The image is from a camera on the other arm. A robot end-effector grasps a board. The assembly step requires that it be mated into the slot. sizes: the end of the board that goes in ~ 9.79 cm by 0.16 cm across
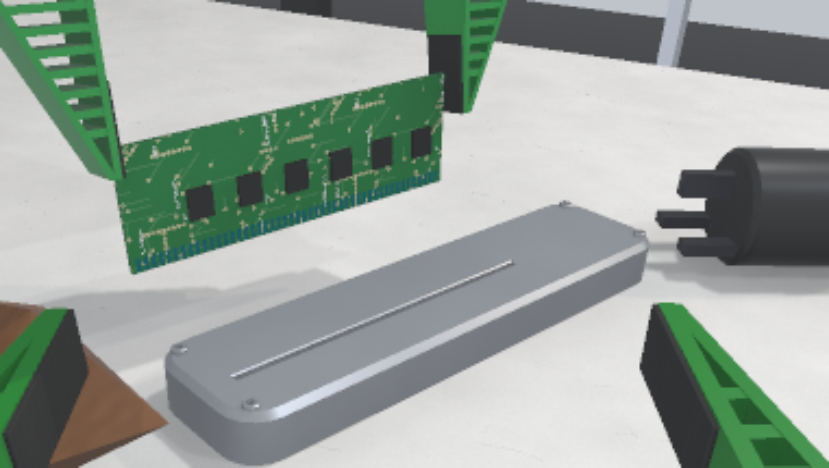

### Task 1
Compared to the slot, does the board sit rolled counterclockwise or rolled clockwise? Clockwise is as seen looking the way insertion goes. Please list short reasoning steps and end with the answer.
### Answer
Across its leading end, its midline runs from [141, 271] to [431, 182]
Matched to the slot, that would run from [150, 278] to [421, 177]
So it's rolled about 6° clockwise
=> Clockwise

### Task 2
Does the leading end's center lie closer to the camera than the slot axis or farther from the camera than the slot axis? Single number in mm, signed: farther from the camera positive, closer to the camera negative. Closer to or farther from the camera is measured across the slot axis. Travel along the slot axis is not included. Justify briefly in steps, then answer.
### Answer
Leading end at [300, 222], slot at [391, 312]
Gap along the axis ≈ 14.4 mm
Pushed straight in, it lands at [300, 270]
Its miss has a component of 39.9 px farther from the camera
Scale that way ≈ 1.73 px/mm
Offset = 39.9 / 1.73 = 23.1 mm
=> 23.1

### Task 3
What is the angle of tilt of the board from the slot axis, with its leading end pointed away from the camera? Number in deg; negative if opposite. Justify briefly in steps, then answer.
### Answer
If it were straight, the board would be seen about 66° from end-on
It's seen about 65° from end-on
Its back end leans 66 - 65 = 1° closer to the camera, so its leading end points farther from the camera
=> 1

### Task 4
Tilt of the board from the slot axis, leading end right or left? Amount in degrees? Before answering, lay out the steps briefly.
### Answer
Leading end at [300, 222]
30 mm back along its center line: [294, 114]
If it were straight, that would be at [299, 113]
The difference has a component of 5.3 px left
At about 3.94 px/mm, that's 5.3 / 3.94 = 1.3 mm
Its back end leans asin(1.3 / 30) = 2° that way, so its leading end points right
=> Right, 2 degrees

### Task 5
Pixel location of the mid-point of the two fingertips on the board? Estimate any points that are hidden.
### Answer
[299, 139]

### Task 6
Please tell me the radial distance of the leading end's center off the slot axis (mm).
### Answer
34.0 mm
